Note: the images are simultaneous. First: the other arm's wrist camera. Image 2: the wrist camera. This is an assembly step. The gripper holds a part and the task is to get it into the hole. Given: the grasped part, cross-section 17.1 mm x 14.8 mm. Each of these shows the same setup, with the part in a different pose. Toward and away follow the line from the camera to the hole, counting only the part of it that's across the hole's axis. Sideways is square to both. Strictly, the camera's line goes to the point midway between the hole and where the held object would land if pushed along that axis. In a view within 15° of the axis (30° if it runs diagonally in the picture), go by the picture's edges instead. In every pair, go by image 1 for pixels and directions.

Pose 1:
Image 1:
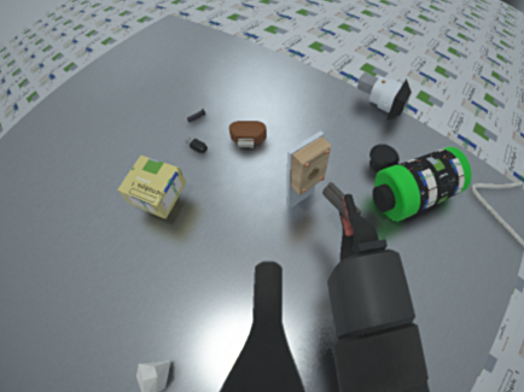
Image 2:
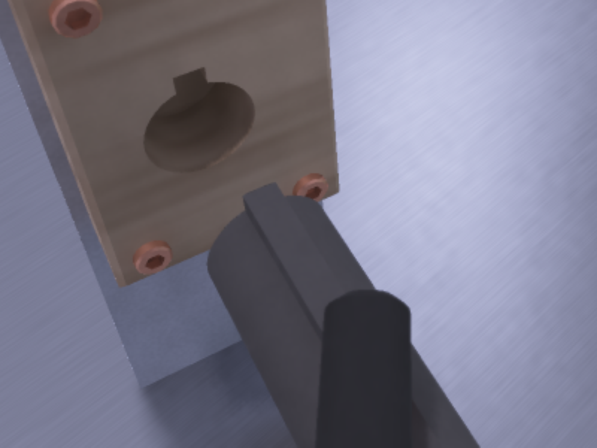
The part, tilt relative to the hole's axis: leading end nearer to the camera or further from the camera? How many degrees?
0°
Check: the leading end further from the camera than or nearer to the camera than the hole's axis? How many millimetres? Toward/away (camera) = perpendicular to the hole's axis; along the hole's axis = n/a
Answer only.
0 mm
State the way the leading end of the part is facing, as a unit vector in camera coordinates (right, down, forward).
[-0.60, -0.67, 0.42]
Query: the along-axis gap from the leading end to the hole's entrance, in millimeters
20

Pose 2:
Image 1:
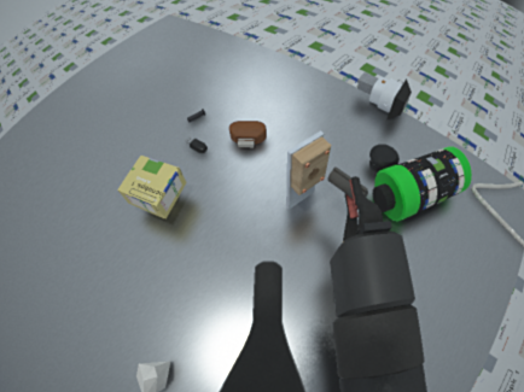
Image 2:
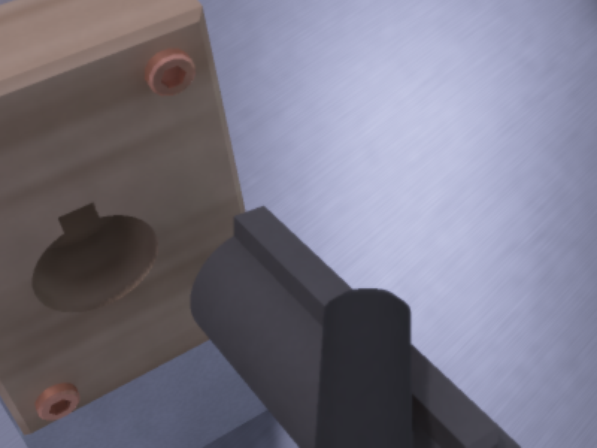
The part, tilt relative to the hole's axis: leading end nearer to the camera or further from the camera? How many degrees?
3° further
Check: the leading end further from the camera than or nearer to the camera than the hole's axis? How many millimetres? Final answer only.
6 mm further
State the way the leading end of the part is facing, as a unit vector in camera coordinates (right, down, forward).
[-0.68, -0.55, 0.48]
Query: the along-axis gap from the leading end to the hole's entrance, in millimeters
12

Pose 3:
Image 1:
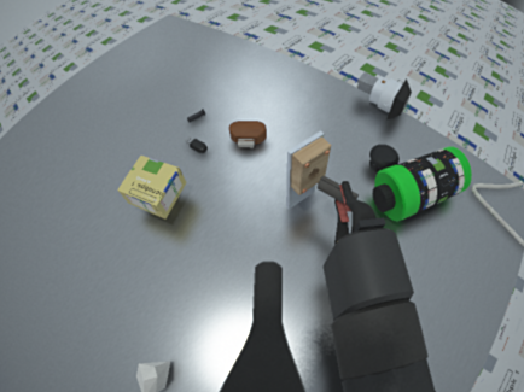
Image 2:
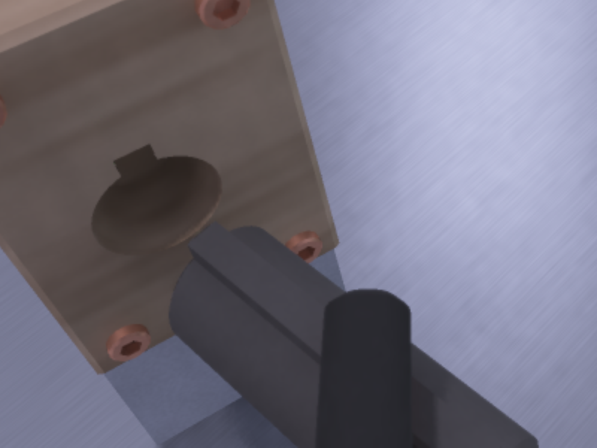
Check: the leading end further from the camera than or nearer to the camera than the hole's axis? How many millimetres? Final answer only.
7 mm further
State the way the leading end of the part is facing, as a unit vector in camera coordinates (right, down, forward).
[-0.82, -0.47, 0.32]
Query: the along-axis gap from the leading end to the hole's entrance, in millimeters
8
